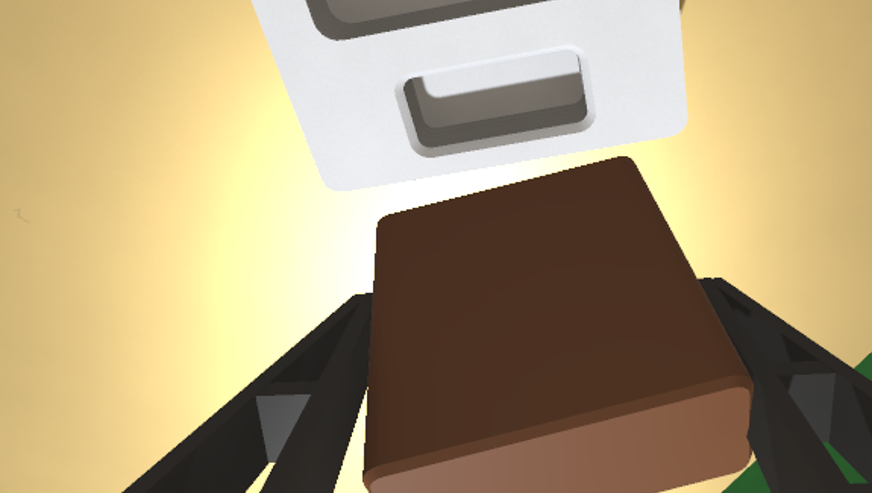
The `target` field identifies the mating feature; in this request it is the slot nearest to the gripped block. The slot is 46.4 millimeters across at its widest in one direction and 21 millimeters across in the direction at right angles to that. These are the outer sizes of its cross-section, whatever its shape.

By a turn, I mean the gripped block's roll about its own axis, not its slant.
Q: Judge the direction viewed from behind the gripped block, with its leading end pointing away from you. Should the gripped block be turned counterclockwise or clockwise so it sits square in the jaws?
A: Clockwise
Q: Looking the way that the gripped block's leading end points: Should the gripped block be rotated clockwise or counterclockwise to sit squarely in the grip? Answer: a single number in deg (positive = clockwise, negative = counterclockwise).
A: 8
